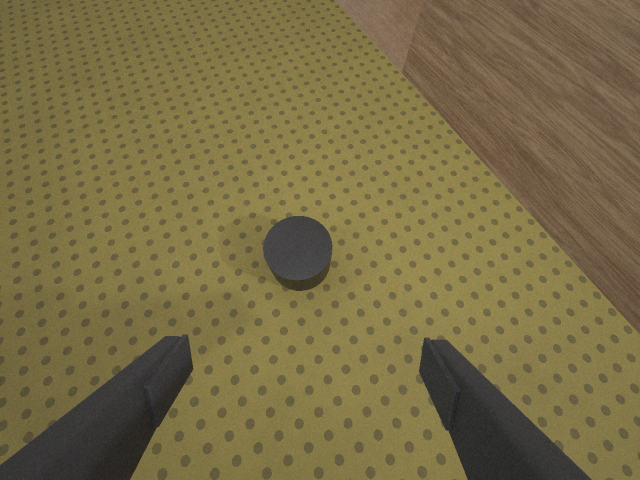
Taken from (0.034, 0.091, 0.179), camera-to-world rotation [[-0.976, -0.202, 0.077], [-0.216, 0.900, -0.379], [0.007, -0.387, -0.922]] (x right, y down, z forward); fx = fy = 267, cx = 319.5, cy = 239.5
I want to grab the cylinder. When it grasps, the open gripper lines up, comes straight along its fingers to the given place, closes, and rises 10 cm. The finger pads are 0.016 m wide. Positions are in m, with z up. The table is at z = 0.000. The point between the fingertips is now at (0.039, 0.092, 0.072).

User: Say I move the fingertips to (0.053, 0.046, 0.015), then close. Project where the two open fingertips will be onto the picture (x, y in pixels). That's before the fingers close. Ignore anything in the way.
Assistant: (238, 269) and (372, 271)

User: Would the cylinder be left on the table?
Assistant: No

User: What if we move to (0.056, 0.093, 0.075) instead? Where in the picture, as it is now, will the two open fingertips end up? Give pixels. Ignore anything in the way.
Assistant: (141, 343) and (376, 346)

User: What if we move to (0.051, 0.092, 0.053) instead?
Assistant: (184, 345) and (377, 347)

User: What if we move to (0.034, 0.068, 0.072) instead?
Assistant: (226, 290) and (437, 292)

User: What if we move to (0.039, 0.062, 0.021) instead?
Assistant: (249, 297) and (393, 299)
